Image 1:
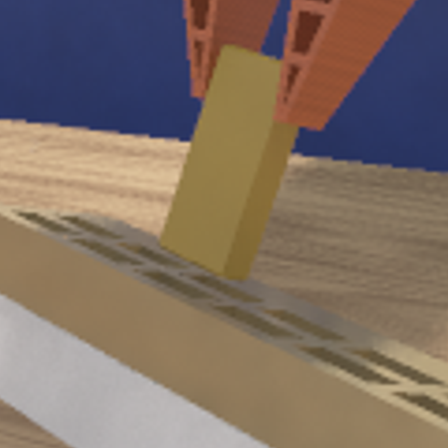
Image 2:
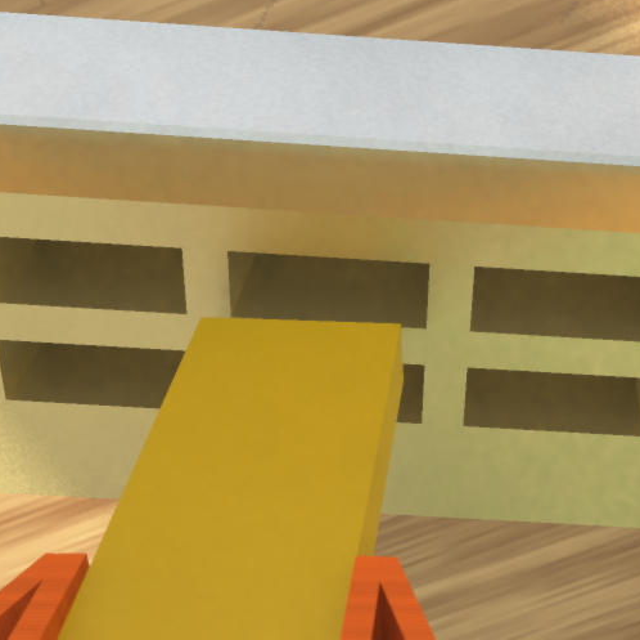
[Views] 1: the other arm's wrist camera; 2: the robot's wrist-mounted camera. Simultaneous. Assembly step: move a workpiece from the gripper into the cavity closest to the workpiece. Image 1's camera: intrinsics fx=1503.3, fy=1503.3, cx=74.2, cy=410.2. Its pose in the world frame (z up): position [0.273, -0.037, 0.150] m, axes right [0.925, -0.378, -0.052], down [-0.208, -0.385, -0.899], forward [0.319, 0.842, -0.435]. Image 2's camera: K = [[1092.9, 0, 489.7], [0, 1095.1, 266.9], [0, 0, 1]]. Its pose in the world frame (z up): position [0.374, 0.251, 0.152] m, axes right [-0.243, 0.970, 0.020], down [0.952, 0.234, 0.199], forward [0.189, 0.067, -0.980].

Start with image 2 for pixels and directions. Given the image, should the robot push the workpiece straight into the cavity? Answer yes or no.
No. Tilt the workpiece's back end 5° closer to the camera, pivoting on its tip. Roll it 3° clockwise, as seen from its back end. Move the workpiece 1.0 mm right and 4.4 mm closer to the camera. Then guide it straight in.
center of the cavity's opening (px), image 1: (175, 284)
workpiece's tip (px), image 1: (200, 265)
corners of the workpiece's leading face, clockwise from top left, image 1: (162, 249), (182, 253), (241, 281), (220, 278)
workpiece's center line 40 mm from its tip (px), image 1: (260, 86)
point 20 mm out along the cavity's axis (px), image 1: (196, 194)
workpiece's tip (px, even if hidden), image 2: (305, 344)
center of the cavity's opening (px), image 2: (328, 290)
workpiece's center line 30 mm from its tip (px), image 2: (241, 554)
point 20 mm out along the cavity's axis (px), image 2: (302, 394)
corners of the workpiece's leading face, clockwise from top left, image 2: (211, 318), (394, 325), (396, 370), (218, 364)
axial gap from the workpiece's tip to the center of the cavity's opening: 5.2 mm
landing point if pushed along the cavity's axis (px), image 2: (311, 320)
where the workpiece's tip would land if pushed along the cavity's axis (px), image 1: (195, 287)
